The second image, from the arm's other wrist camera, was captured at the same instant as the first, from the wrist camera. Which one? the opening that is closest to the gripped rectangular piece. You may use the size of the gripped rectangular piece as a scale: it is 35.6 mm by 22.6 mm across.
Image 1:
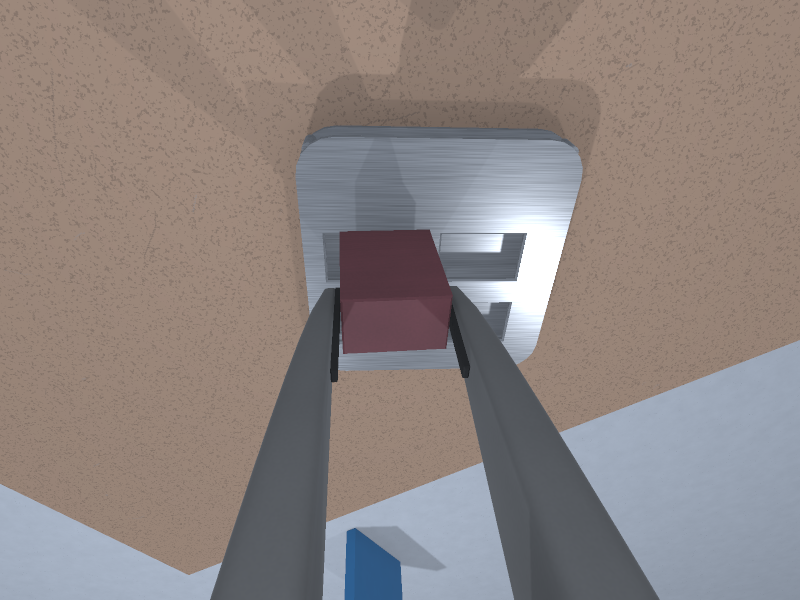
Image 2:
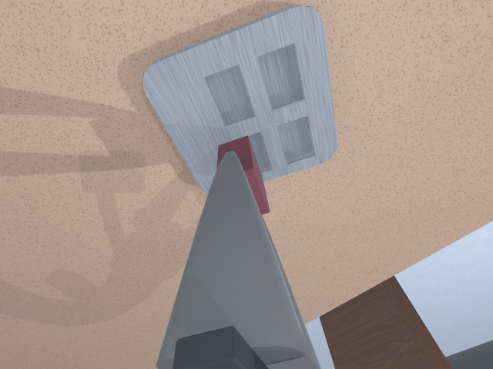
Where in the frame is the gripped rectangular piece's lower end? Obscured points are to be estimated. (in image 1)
[384, 254]

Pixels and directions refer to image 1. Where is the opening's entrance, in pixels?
[367, 258]

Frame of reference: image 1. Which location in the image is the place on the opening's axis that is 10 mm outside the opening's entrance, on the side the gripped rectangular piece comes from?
[368, 270]

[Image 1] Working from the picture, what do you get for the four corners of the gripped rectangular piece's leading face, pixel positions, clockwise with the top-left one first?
[341, 232], [427, 230], [424, 275], [343, 277]

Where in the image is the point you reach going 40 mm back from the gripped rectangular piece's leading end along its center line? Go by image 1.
[394, 314]

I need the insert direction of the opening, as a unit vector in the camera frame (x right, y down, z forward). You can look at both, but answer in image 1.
[-0.06, -0.59, 0.81]

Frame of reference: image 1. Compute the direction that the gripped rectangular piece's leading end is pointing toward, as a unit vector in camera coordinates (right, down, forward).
[-0.11, -0.59, 0.80]

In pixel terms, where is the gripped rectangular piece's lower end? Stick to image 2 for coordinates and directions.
[241, 160]

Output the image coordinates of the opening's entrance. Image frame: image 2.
[252, 156]

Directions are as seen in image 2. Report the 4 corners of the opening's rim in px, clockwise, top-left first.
[231, 142], [259, 133], [271, 169], [246, 178]

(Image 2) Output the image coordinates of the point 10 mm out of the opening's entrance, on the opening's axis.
[253, 163]

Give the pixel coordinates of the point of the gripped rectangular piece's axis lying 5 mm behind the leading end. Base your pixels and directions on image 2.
[241, 163]

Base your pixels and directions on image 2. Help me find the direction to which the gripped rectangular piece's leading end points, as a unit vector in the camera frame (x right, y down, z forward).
[-0.07, -0.56, 0.82]

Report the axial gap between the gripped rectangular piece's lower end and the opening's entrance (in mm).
10.7 mm

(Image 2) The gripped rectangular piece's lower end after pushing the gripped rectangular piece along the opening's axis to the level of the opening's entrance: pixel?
[240, 153]

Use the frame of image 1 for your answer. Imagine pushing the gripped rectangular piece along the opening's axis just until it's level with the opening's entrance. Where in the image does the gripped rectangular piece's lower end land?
[383, 241]

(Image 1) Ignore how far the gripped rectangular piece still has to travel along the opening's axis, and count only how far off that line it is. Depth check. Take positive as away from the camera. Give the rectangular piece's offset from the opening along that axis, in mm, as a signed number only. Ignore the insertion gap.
-8.0

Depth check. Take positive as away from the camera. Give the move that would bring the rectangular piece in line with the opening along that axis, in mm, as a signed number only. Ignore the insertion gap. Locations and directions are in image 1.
+8.0

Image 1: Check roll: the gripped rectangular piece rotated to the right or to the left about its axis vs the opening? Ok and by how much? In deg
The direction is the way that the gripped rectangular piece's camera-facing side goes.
0 degrees

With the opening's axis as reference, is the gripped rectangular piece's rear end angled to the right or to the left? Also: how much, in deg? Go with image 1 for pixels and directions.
Right, 3 degrees

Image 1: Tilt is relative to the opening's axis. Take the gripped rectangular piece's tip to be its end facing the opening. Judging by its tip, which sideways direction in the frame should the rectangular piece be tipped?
Right
